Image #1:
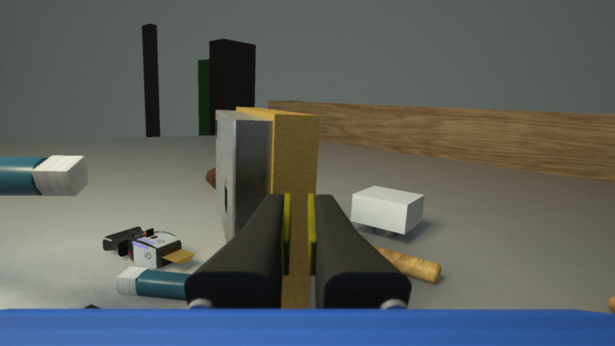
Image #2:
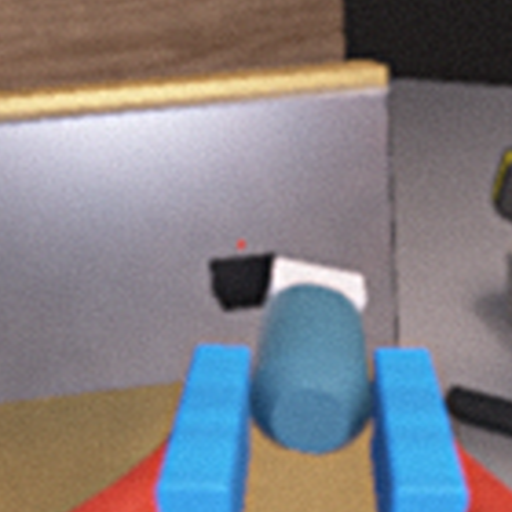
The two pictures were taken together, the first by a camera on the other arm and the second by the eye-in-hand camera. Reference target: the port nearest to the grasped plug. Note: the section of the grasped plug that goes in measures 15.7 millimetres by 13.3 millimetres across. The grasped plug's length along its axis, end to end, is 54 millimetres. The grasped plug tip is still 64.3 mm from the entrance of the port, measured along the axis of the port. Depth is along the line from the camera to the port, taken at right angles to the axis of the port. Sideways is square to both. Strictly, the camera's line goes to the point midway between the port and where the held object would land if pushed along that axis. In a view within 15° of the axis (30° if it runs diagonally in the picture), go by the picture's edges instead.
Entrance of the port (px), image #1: [225, 199]
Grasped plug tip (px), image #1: [79, 176]
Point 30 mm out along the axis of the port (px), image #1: [164, 201]
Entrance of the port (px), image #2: [244, 282]
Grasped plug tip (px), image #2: [311, 301]
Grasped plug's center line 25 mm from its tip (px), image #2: [311, 348]
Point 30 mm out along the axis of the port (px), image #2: [261, 320]
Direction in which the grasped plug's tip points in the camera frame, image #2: [0.01, -0.32, 0.95]
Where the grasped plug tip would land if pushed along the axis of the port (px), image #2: [262, 223]
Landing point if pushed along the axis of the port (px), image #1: [226, 175]
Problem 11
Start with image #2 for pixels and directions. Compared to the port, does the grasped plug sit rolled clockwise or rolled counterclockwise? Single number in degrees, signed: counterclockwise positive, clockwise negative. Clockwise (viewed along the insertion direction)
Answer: -15
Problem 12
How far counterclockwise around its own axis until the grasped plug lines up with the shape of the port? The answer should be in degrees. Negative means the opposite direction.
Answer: 15
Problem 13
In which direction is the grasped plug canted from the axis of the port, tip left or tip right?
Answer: Right
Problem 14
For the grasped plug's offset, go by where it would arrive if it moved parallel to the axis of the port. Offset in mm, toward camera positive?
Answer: 10.8 mm
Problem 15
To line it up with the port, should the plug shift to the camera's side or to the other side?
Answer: the other side
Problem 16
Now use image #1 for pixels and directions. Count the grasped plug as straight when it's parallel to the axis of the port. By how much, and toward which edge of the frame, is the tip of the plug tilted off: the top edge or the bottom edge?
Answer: 2° toward the bottom edge
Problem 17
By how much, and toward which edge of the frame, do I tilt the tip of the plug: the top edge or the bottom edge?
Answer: 2° toward the top edge
